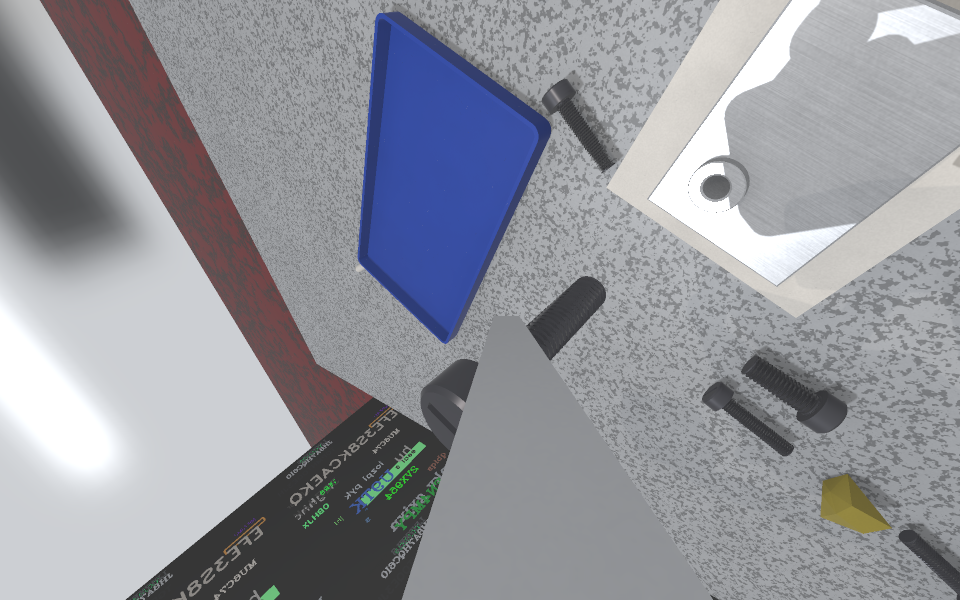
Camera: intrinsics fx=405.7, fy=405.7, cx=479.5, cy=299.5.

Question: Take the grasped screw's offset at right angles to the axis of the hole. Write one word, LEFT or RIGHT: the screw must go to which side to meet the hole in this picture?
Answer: RIGHT

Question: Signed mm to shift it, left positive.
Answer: -5.5 mm

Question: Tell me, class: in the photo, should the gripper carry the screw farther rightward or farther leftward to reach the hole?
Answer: It should carry it farther rightward.

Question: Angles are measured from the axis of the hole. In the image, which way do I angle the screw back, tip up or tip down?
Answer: Tip up

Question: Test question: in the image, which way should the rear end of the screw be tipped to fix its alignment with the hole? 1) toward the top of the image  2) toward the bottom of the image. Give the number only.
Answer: 2

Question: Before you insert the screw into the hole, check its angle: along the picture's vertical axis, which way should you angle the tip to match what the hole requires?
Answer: Up

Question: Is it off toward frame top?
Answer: Yes
